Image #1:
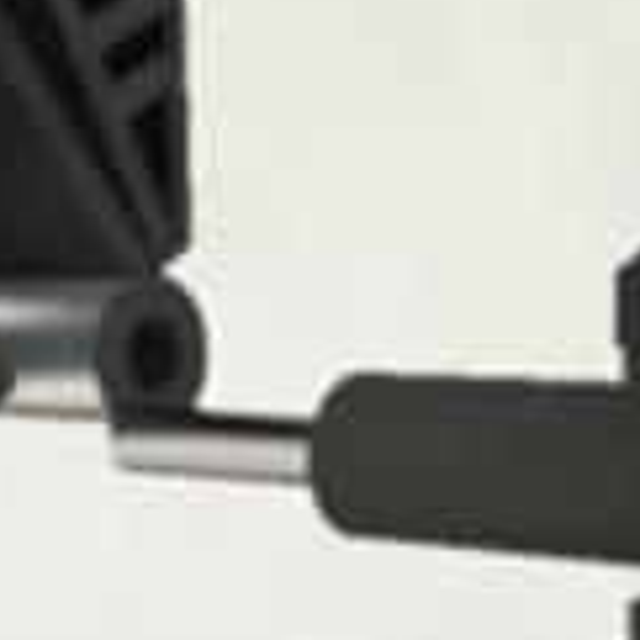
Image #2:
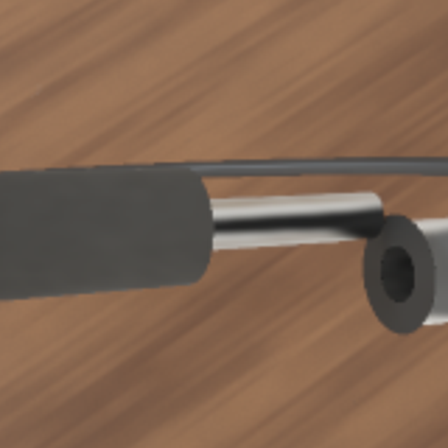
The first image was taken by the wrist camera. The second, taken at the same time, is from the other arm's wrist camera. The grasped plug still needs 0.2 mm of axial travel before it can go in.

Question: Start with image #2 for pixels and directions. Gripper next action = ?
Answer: Move the grasped plug 5.0 mm down in the image and 2.2 mm closer to the camera. Then push it straight in.
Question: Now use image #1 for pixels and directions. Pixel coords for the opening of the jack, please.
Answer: (153, 354)
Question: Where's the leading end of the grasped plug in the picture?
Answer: (123, 437)
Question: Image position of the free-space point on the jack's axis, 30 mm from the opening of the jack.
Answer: (572, 369)
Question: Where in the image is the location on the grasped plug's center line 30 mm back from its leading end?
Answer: (546, 467)
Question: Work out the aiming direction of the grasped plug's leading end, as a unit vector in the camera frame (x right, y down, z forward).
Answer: [-0.75, 0.03, 0.66]
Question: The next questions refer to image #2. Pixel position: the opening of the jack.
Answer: (397, 273)
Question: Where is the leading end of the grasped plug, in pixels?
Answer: (375, 215)
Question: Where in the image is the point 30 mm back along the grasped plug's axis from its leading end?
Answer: (36, 234)
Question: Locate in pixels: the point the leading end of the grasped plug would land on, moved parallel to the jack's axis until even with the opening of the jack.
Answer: (377, 215)
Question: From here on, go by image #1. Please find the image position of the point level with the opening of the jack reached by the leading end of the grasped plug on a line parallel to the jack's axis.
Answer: (122, 437)
